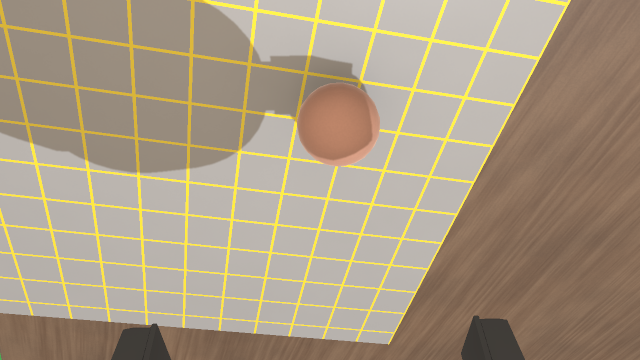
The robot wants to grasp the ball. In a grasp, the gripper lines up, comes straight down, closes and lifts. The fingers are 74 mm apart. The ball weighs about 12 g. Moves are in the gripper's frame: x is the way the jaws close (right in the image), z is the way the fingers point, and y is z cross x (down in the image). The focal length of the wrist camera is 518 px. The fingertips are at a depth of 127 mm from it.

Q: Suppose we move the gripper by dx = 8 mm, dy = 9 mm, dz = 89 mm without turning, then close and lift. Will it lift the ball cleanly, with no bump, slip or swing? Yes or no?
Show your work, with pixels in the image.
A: Open fingertips: [235, 146] and [427, 142]
Their height above the table: 30 mm
Way in: clear.
The fingers overlap it by 3 mm from their tips.
They meet a corner or a slope.
That's too steep for friction to hold.
Answer: No

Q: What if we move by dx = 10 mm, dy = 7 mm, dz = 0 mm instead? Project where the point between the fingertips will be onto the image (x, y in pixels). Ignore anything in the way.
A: [356, 352]

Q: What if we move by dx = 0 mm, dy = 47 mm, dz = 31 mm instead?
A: [316, 329]
